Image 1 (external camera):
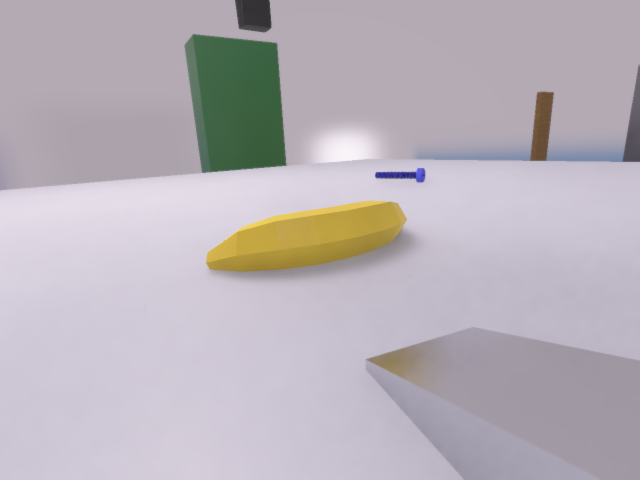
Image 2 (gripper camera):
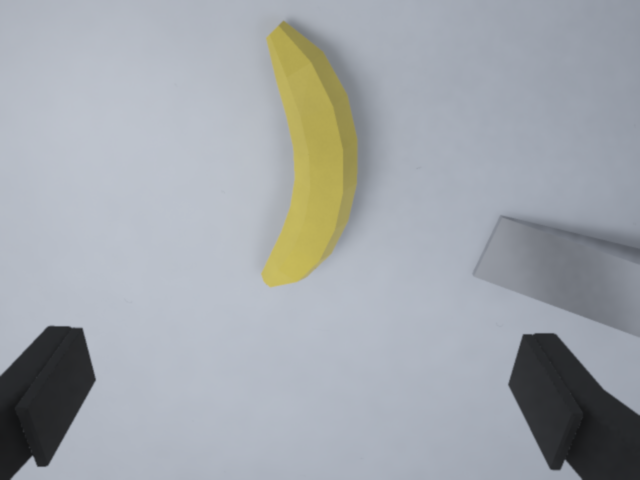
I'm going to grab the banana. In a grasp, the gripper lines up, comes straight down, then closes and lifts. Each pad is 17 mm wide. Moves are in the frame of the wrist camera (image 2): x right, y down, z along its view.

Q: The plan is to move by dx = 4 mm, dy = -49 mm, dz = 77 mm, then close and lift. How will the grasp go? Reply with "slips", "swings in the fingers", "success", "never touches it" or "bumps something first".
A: never touches it

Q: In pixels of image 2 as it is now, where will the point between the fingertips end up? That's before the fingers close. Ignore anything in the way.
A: (319, 192)

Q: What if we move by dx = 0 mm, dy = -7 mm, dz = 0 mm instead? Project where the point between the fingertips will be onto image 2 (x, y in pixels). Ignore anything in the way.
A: (305, 328)

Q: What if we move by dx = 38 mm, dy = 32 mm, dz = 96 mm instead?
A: (396, 374)

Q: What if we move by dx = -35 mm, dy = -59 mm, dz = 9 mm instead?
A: (178, 128)
